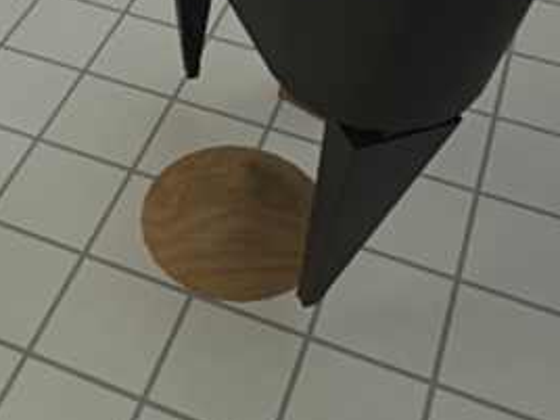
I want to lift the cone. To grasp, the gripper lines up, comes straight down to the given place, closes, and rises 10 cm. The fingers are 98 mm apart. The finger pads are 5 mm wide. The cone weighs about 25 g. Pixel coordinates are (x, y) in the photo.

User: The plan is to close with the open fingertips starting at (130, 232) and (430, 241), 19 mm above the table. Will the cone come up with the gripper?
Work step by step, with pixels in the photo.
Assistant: Way in: clear.
Between the pads: nothing. They close 3 mm short of it.
Answer: No.
